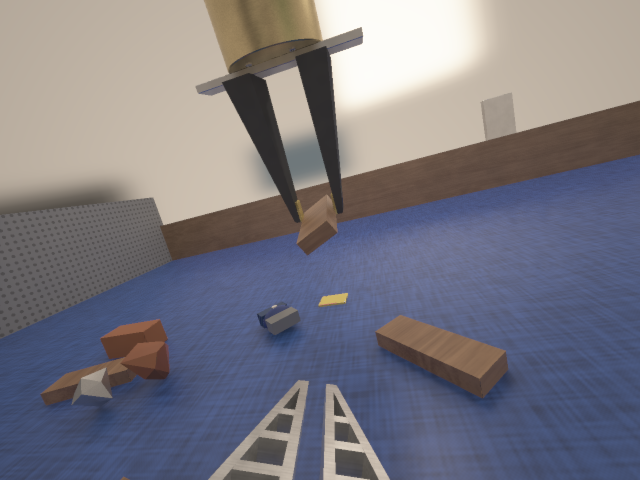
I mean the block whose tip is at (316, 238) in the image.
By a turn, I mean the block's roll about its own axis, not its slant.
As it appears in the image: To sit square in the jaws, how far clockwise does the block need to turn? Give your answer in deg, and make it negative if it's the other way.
25
